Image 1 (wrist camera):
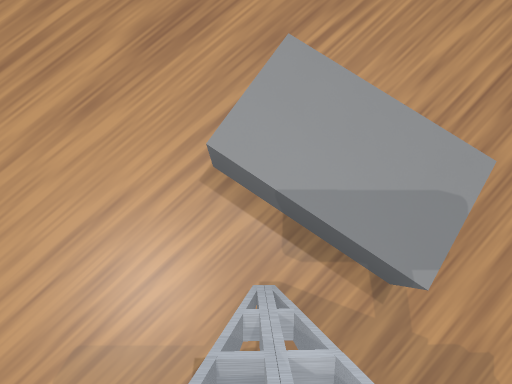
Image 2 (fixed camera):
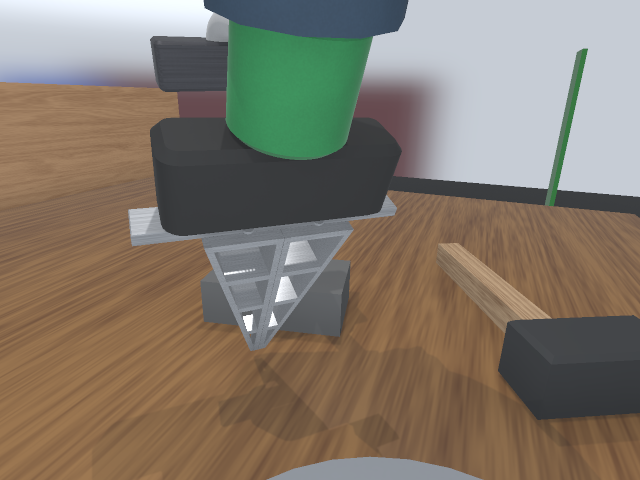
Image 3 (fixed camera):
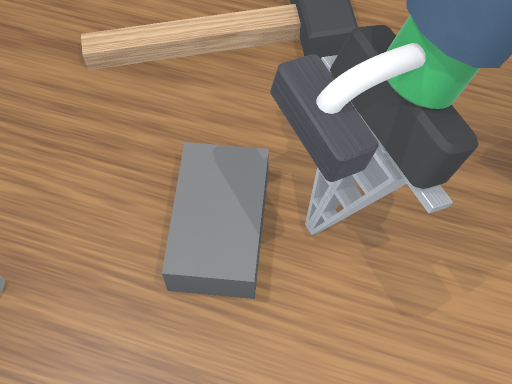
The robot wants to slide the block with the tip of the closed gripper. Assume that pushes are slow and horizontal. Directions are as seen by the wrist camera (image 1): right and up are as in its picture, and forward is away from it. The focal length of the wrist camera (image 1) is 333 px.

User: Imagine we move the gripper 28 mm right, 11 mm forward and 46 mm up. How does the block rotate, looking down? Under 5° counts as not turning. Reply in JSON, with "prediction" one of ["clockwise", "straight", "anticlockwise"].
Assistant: {"prediction": "straight"}

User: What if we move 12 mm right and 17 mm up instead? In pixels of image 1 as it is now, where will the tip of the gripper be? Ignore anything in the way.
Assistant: [290, 253]
